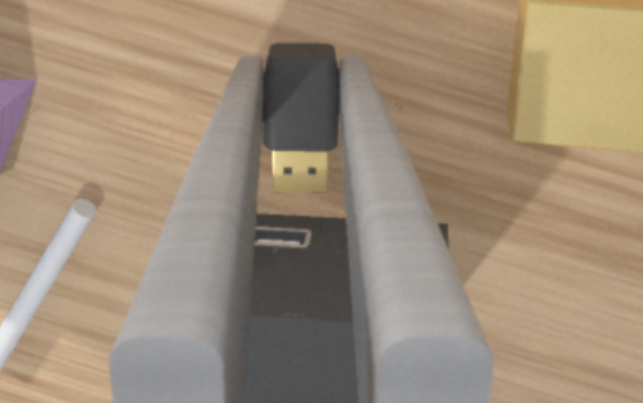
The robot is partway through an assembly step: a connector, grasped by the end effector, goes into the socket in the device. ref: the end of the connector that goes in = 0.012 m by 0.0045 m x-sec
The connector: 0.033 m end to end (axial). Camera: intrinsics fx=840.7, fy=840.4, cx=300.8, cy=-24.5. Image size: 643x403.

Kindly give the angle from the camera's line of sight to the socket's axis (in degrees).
55 degrees
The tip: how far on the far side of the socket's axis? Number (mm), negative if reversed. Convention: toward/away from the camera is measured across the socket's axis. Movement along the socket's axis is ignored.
-1.6
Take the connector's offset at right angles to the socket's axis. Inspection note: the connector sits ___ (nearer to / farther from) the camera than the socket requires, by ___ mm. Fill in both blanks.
Nearer to, 1.6 mm
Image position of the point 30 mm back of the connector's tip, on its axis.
(301, 64)
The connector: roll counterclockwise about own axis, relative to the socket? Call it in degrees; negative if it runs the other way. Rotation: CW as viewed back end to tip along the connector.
8
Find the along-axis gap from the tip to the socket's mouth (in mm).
13.7 mm
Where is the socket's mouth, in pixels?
(279, 237)
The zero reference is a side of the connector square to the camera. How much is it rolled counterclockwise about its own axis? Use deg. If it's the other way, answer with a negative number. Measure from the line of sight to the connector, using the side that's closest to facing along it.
0
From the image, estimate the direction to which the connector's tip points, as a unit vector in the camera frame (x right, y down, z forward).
[-0.02, 0.95, 0.32]
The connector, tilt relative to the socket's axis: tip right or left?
left
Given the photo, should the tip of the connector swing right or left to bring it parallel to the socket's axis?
right
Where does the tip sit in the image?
(299, 187)
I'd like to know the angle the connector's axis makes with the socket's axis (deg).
3 degrees
